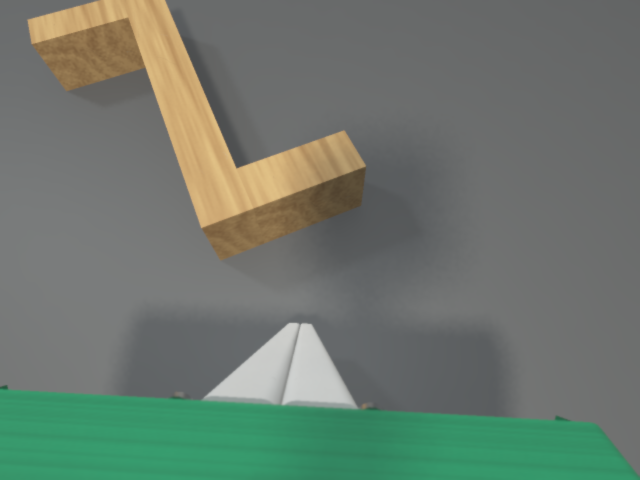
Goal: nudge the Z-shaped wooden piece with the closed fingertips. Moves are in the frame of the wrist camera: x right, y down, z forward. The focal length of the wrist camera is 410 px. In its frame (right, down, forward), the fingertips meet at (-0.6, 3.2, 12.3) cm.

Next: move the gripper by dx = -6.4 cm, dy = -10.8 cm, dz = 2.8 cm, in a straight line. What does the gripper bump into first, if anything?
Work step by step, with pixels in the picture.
Path of the gripper's tip: (300, 346) to (129, 34)
Height above the table: 0.8 cm to 3.3 cm
After 3.6 cm, a finger hits the Z-shaped wooden piece at (233, 221).
Answer: The Z-shaped wooden piece

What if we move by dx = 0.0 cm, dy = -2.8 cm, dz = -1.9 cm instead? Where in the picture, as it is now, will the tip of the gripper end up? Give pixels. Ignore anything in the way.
(296, 257)

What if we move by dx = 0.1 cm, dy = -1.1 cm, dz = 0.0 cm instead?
(302, 311)

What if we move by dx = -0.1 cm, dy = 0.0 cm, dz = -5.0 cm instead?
(279, 420)
